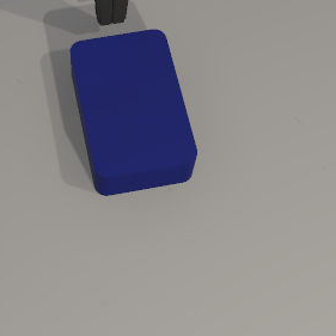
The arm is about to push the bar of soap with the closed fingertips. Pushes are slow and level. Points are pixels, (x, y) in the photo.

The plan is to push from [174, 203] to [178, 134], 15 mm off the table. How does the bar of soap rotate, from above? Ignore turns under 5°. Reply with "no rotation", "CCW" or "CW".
CCW
